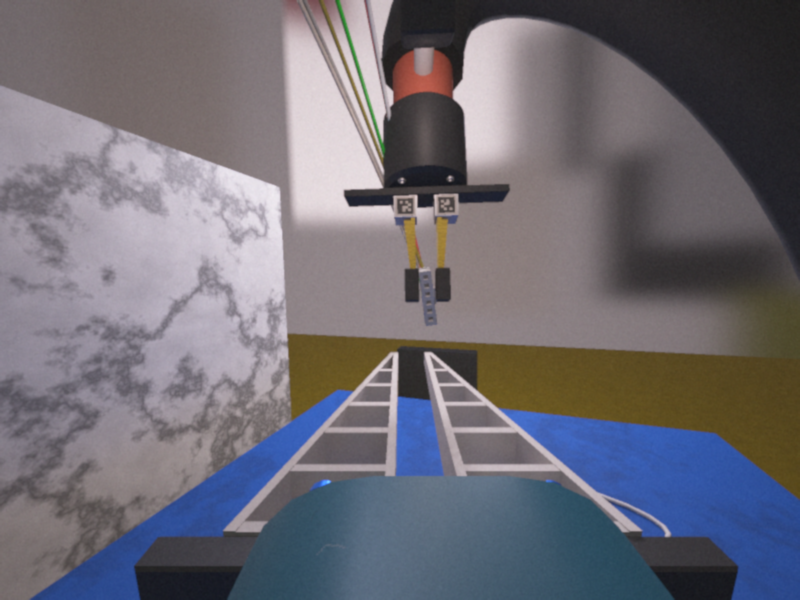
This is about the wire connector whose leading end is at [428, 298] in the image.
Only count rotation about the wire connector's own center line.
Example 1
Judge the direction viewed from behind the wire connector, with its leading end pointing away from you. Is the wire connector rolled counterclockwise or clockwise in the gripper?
Clockwise
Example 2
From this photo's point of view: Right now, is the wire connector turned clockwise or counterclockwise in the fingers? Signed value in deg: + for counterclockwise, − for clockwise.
6
